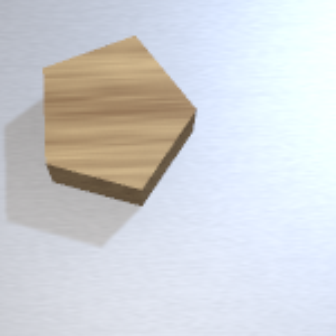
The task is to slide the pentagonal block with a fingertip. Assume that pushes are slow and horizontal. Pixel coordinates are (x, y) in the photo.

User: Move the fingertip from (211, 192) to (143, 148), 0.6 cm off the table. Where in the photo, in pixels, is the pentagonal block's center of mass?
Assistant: (113, 124)

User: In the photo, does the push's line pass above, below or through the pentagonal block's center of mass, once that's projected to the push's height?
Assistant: Through it

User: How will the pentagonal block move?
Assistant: It slides along with almost no turn.
